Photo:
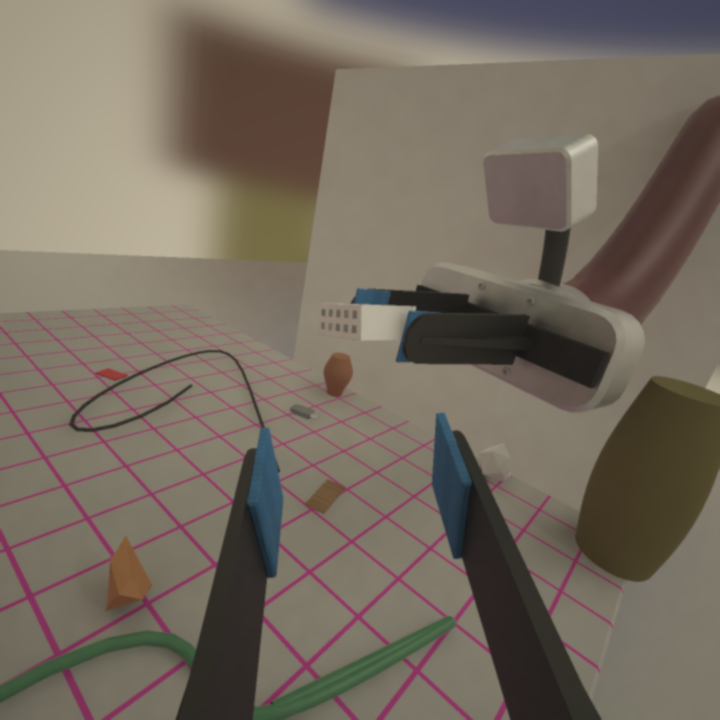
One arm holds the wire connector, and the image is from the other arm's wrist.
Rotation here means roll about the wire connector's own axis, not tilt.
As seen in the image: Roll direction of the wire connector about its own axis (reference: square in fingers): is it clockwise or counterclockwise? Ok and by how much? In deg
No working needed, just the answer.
counterclockwise, 15 degrees

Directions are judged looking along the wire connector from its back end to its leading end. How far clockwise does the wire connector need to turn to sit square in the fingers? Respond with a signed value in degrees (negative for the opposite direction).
-15

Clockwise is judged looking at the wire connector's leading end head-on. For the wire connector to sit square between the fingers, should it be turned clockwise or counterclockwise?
clockwise
